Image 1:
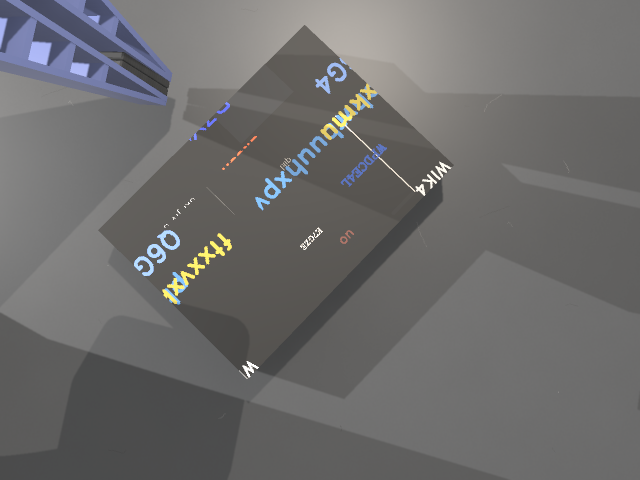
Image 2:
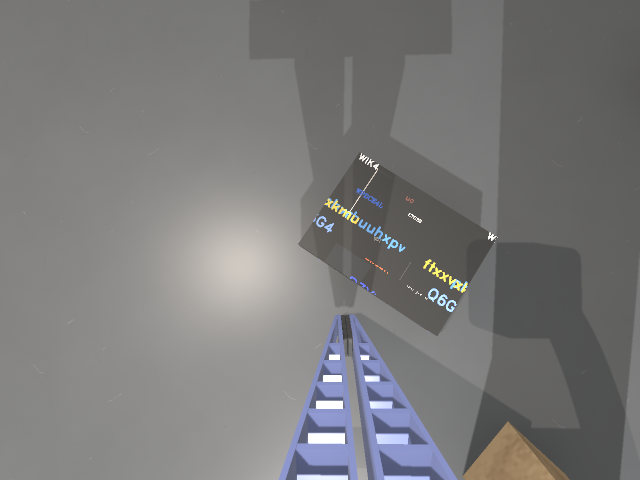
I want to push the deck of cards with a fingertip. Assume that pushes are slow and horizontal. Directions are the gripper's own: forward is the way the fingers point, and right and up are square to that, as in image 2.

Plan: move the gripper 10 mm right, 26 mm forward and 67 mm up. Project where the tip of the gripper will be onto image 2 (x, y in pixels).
[359, 205]

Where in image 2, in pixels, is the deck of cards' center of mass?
[393, 242]

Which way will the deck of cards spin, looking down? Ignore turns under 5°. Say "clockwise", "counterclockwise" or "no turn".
clockwise
